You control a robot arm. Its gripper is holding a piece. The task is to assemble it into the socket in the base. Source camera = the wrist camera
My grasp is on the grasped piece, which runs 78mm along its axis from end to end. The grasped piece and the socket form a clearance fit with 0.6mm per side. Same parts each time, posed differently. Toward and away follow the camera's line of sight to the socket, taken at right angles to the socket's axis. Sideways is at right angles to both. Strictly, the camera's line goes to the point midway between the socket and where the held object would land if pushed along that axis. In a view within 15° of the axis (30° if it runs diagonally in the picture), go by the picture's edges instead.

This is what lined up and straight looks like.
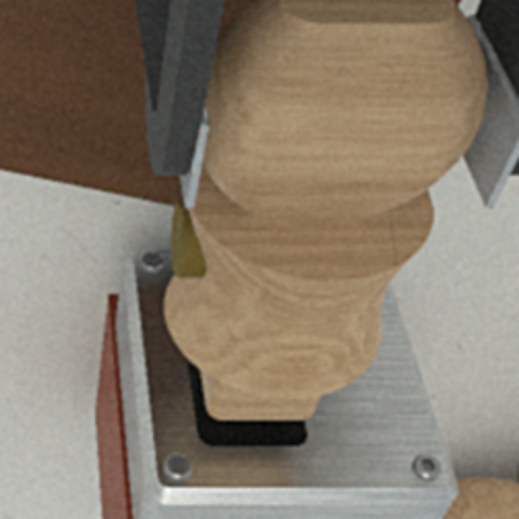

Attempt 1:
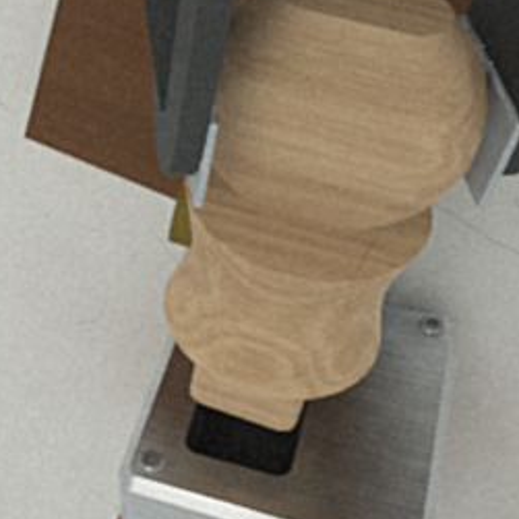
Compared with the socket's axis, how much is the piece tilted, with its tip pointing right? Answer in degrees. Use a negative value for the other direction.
-6

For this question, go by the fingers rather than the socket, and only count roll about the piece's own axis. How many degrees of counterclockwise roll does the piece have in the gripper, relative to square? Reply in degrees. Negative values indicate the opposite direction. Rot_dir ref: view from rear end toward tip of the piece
-24

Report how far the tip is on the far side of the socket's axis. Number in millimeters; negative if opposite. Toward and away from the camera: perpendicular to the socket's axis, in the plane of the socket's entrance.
0.1

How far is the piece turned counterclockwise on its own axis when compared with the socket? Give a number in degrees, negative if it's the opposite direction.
-1
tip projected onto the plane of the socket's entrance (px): (246, 421)
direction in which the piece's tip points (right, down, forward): [0.00, 0.68, 0.73]

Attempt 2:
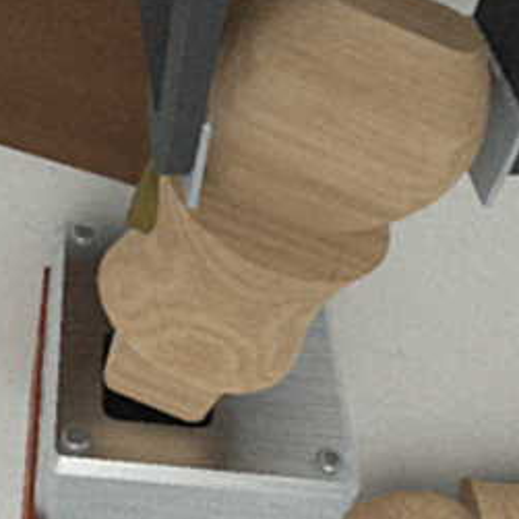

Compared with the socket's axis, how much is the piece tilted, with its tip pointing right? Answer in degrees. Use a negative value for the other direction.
-12

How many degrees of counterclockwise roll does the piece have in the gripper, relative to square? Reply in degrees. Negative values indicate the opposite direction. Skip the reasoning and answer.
-16

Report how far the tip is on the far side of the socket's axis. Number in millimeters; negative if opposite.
0.1

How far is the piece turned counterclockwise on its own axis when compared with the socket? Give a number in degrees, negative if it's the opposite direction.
-12
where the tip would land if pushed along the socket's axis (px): (156, 376)
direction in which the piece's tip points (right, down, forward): [-0.27, 0.65, 0.71]

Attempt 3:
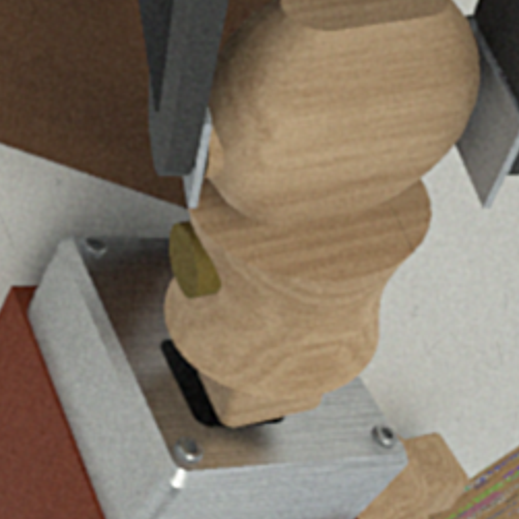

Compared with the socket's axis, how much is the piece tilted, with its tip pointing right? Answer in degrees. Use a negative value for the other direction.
12

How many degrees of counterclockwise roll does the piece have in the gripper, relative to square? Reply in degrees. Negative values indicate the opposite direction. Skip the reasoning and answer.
14

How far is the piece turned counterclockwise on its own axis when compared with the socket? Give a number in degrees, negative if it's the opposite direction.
-2
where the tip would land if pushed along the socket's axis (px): (241, 391)
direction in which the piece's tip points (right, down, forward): [0.00, 0.68, 0.73]

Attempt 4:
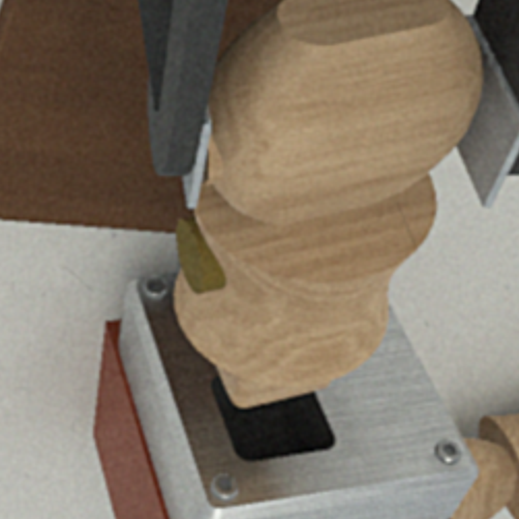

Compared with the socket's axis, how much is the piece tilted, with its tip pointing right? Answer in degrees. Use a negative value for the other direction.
0

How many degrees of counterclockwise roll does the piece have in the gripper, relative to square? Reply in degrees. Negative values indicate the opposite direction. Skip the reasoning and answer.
14

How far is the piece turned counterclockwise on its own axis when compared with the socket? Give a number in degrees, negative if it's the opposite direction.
4
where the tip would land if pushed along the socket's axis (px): (248, 406)
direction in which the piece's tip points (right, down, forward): [0.04, 0.62, 0.78]

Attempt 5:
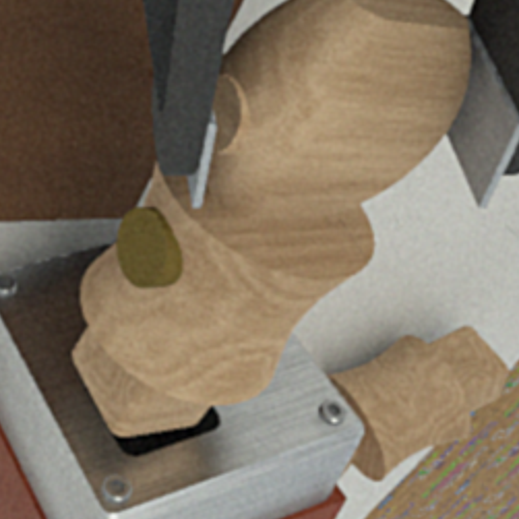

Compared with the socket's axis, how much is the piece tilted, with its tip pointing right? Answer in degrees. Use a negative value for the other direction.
-15

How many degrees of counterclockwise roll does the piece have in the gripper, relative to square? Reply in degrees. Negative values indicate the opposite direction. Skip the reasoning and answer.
24

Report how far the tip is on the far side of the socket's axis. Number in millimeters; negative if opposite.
-2.5

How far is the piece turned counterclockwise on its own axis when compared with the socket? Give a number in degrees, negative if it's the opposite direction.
0
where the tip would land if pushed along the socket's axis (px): (129, 404)
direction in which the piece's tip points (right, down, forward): [-0.35, 0.70, 0.62]

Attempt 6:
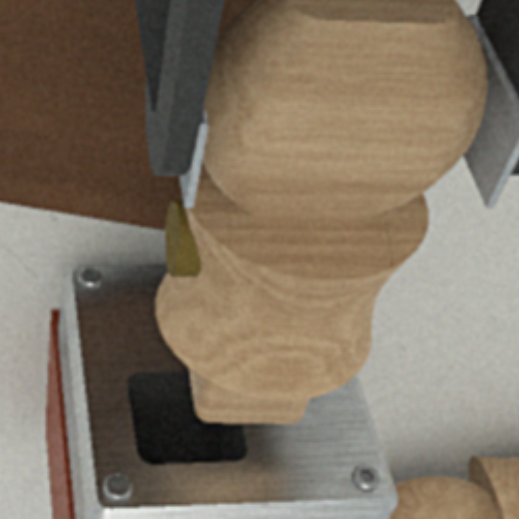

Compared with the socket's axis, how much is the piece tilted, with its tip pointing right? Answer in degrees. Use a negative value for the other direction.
-2

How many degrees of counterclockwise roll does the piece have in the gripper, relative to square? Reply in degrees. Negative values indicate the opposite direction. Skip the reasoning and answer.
0

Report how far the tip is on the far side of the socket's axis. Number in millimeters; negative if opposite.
5.0

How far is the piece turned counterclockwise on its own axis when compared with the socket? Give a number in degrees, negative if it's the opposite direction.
-2
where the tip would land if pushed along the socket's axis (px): (234, 405)
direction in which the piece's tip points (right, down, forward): [-0.04, 0.69, 0.72]

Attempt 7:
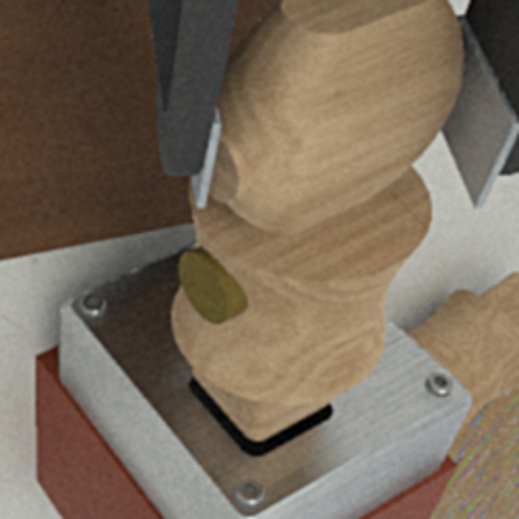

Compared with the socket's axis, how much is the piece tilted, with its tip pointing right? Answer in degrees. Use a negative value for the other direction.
0

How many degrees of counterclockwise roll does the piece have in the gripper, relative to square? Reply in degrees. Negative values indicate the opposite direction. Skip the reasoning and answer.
30

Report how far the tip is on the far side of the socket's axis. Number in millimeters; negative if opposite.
0.3

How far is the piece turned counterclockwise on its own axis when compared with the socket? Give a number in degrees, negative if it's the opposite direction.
0
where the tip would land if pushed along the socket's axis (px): (258, 395)
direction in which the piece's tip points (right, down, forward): [0.02, 0.71, 0.71]
